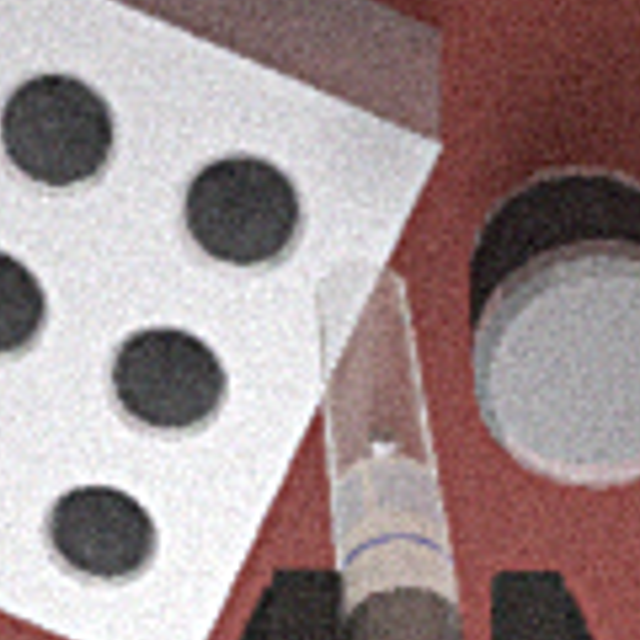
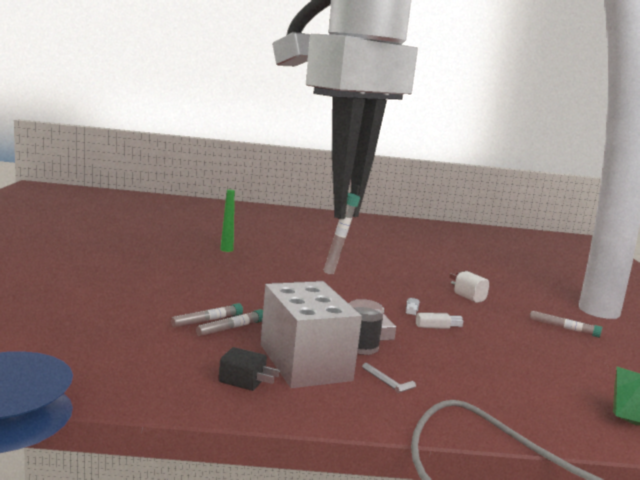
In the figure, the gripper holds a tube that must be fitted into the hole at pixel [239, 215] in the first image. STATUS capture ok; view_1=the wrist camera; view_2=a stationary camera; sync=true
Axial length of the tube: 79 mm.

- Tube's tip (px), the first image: [360, 295]
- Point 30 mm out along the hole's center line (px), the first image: [211, 304]
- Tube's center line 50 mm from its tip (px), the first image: [395, 571]
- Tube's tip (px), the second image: [328, 271]
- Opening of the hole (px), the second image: [312, 289]
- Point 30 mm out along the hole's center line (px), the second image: [315, 259]
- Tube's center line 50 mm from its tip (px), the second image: [343, 224]
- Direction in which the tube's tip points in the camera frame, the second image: [-0.28, 0.91, 0.30]
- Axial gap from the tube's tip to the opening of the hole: 16 mm
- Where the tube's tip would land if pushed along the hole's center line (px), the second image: [326, 287]
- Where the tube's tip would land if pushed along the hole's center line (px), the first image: [364, 248]
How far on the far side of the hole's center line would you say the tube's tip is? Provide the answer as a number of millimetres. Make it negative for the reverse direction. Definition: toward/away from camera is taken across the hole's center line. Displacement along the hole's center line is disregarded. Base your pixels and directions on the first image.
+1
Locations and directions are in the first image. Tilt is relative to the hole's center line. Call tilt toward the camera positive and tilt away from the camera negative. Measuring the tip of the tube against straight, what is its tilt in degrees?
+8°
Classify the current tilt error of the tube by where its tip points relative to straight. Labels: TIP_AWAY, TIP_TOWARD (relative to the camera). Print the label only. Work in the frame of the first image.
TIP_TOWARD
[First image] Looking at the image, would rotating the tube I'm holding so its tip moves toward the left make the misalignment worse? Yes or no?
Yes
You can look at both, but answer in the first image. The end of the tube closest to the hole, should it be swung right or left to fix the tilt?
It should be swung right.
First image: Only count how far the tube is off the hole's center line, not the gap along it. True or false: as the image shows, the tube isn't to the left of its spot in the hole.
True
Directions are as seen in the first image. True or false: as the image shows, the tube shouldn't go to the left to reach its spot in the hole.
False
